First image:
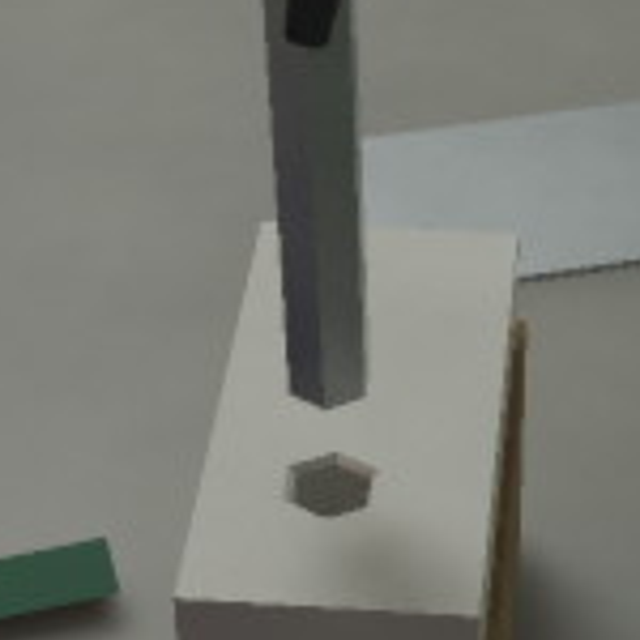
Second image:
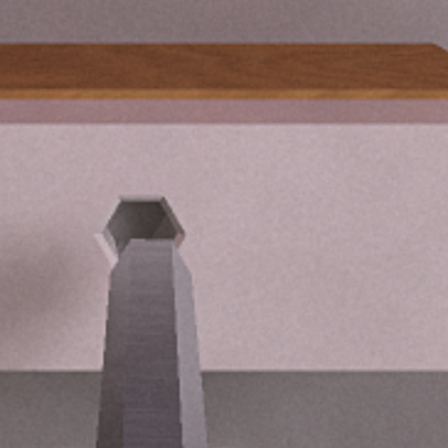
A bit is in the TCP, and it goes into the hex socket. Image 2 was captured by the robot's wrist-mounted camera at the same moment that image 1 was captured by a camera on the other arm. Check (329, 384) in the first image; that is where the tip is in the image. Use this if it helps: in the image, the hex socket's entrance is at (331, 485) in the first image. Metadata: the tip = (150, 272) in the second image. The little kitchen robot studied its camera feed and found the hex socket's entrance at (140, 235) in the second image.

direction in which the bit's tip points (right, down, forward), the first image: [0.03, 0.73, 0.68]

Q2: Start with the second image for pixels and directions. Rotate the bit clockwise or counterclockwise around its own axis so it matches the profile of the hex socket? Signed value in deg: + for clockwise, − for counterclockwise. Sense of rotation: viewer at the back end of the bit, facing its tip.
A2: 0

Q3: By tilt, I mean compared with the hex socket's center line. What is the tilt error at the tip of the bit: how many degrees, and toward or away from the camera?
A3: 2° away from the camera

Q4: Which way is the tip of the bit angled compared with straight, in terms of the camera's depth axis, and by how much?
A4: Away from the camera, 2°
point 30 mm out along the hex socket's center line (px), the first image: (326, 267)
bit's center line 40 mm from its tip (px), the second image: (151, 410)
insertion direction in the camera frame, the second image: [0.00, -0.09, 1.00]
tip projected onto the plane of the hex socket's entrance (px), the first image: (332, 485)
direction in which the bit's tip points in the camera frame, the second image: [0.09, -0.08, 0.99]

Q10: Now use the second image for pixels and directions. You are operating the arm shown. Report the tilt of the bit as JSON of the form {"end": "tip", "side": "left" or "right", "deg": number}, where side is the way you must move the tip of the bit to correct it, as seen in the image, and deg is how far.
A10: {"end": "tip", "side": "left", "deg": 5}
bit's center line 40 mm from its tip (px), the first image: (314, 91)
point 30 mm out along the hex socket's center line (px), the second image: (164, 319)
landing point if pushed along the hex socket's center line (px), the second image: (140, 235)

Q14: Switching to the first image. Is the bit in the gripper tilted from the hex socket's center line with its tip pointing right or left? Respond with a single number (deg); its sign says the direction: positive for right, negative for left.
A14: 1
